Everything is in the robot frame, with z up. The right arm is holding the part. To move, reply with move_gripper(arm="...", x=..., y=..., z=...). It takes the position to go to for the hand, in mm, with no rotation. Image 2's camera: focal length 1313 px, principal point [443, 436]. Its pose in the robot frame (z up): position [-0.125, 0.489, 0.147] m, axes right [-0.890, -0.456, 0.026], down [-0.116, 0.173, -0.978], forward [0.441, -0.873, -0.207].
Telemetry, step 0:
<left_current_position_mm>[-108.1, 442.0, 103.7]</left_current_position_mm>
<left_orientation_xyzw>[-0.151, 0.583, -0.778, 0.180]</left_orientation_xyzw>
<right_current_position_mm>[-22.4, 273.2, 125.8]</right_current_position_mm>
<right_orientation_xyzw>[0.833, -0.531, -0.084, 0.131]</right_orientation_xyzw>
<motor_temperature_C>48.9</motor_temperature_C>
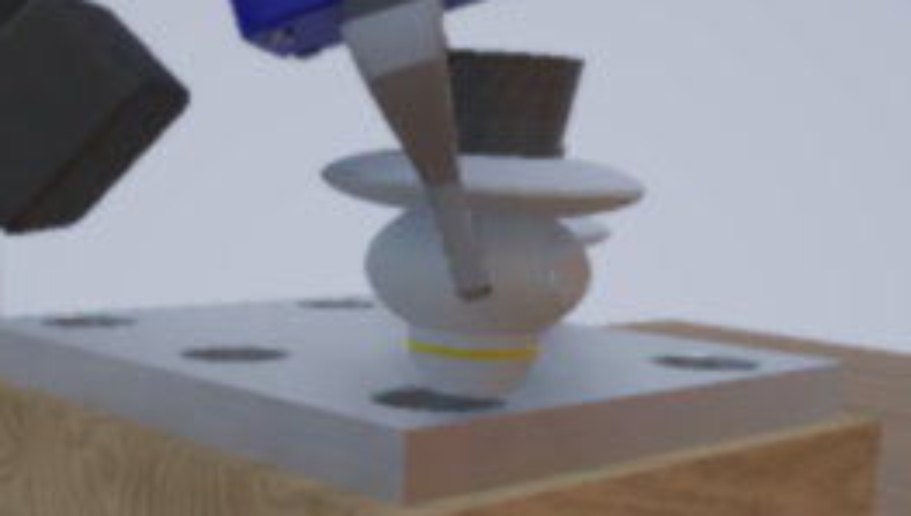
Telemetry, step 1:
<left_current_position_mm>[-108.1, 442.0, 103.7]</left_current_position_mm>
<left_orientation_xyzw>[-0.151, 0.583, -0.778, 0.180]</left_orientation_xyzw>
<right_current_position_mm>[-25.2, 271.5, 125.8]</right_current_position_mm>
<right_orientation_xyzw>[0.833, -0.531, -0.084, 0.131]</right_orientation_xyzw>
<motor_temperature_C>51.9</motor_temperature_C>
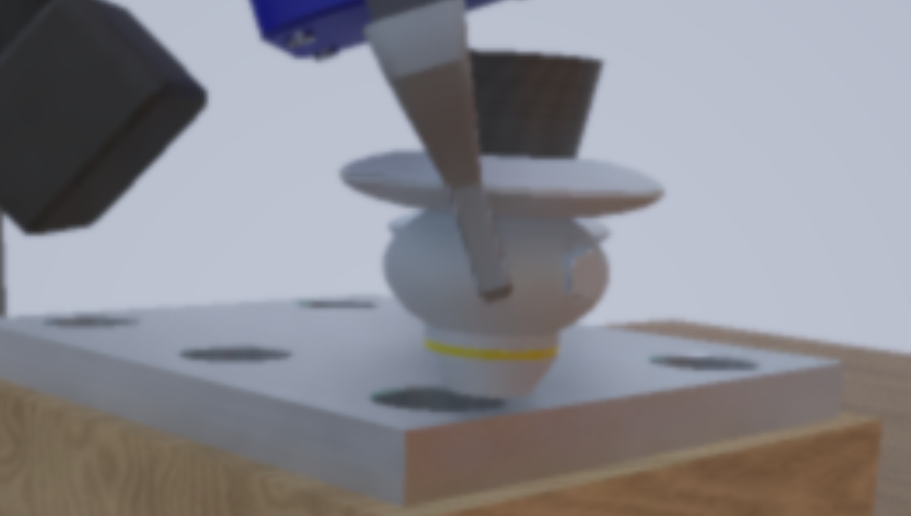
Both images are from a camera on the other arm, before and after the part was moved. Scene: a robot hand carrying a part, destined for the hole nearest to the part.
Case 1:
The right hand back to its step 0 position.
move_gripper(arm="right", x=-22.4, y=273.2, z=125.8)
